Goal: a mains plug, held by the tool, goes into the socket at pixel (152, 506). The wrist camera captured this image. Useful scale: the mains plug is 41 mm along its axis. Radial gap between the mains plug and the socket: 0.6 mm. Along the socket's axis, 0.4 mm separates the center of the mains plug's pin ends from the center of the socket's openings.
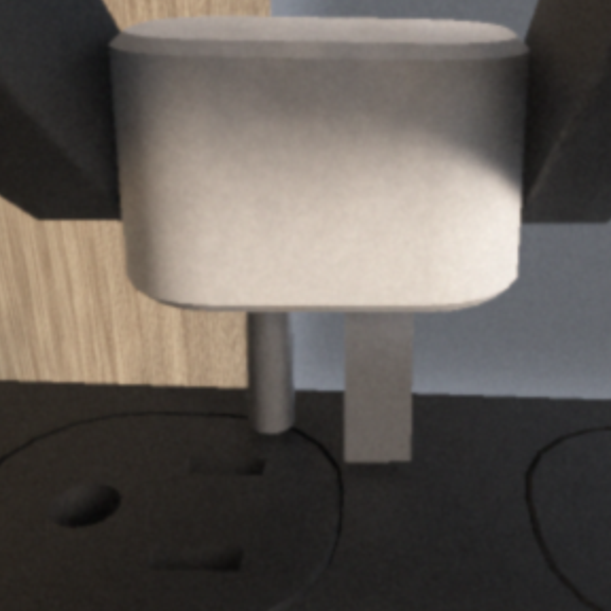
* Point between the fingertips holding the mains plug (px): x=328, y=147
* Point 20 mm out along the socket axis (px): x=145, y=297
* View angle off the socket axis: 54°
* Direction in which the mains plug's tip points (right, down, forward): [-0.02, 0.96, 0.27]
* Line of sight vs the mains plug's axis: 58°
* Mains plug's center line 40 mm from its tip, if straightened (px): x=339, y=38
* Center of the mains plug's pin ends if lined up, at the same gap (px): x=152, y=503
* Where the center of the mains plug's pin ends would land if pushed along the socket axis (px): x=328, y=427

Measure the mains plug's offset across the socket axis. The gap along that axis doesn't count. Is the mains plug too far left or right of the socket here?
right

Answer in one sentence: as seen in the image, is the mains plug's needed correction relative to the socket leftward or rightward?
Its needed correction is leftward.

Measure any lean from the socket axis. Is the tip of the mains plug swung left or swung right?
It's swung right.

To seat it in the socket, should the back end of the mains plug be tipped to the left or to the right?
right

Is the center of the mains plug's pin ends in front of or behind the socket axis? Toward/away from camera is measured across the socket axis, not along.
Behind

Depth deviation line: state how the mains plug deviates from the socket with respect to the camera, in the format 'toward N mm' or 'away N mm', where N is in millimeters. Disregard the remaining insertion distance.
away 11 mm

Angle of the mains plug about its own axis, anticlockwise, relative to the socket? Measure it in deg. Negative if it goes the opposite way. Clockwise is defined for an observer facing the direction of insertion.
1
